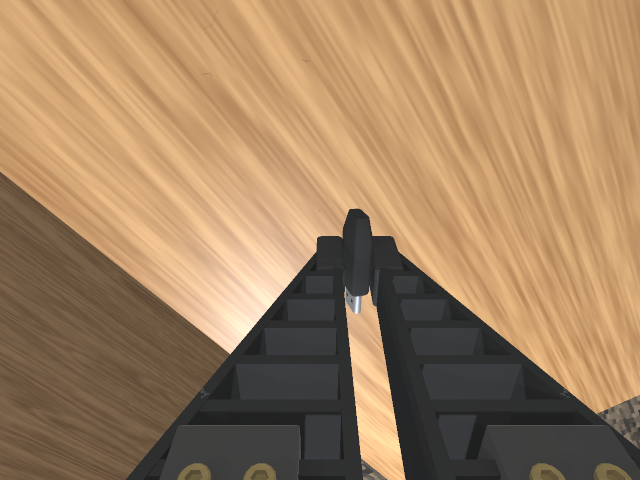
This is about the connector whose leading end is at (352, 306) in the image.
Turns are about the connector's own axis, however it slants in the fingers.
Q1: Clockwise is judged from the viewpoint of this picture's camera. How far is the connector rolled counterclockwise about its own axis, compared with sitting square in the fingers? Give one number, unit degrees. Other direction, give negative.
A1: +17.2
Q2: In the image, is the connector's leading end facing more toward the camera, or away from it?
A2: Away
